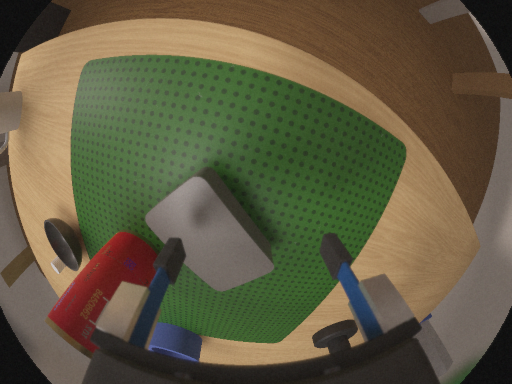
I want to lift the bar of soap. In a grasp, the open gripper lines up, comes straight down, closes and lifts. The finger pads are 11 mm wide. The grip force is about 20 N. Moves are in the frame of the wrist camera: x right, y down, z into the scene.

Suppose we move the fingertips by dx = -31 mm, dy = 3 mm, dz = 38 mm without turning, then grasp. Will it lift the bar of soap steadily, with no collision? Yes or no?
Yes

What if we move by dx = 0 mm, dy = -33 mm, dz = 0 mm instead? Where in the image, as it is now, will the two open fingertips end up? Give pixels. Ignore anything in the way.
(182, 188) and (323, 184)

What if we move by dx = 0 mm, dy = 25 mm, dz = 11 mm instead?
(194, 278) and (311, 275)

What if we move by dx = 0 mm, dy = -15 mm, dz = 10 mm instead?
(189, 218) and (316, 214)

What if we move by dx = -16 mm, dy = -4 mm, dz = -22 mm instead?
(138, 248) and (304, 250)

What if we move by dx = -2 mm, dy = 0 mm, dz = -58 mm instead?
(108, 300) and (383, 298)
